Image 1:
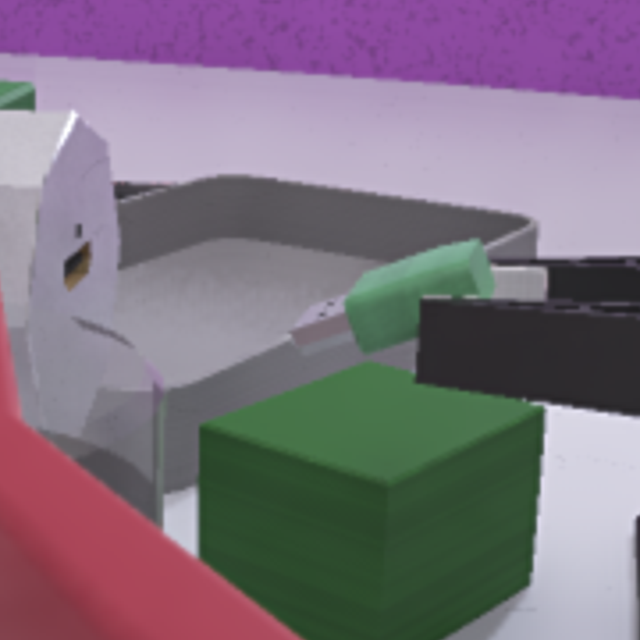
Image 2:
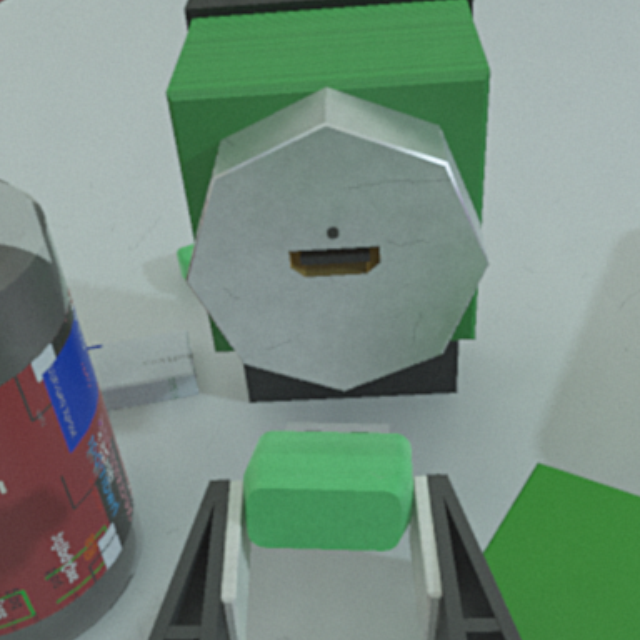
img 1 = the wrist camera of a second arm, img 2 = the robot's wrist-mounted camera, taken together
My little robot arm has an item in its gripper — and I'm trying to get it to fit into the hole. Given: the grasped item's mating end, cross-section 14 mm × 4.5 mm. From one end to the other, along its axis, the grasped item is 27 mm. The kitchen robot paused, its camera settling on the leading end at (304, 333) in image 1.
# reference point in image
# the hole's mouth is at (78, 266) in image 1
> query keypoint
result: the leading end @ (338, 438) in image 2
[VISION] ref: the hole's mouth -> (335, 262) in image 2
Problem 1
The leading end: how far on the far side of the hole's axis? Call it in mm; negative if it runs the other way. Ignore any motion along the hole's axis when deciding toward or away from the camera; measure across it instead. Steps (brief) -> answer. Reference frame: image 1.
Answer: Image 1: leading end at (304, 333), hole at (78, 266)
Image 2: leading end at (338, 438), hole at (335, 262)
Let g be the gap along the axis, d the offset away from image 1's camera, and s the offset downward in image 1
s ≈ 7.6 mm
In image 1 it looks 32.7 mm out along the axis: 0.96 g + 0.27 d = 32.7
In image 2 it looks 0.5 mm across the axis (right is positive): 0.98 d - 0.22 s = 0.5
Solving: g = 33.4 mm, d = 2.2 mm
=> 2.2

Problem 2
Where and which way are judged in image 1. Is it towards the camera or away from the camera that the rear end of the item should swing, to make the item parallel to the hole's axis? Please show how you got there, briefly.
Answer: If it were straight, the item would be seen about 82° from end-on
It's seen about 74° from end-on
Its rear end leans 82 - 74 = 8° towards the camera, so its leading end points away from the camera
=> Away

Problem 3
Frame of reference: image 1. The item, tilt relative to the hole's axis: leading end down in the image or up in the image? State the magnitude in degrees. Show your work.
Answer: Leading end at (304, 333)
20 mm back along its center line: (435, 289)
If it were straight, that would be at (444, 341)
The difference has a component of 51.9 px up in the image
At about 7.2 px/mm, that's 51.9 / 7.2 = 7.2 mm
Its rear end leans asin(7.2 / 20) = 21° that way, so its leading end points down in the image
=> 21° down

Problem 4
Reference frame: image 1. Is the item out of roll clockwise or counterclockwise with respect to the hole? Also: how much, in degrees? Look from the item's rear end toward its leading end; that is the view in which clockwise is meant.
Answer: 3° clockwise
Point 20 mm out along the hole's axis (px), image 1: (213, 274)
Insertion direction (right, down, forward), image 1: [-0.95, -0.05, 0.32]
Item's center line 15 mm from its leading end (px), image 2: (330, 478)
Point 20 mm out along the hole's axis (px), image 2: (334, 335)
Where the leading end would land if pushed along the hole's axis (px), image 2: (338, 303)
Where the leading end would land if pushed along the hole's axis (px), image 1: (78, 318)
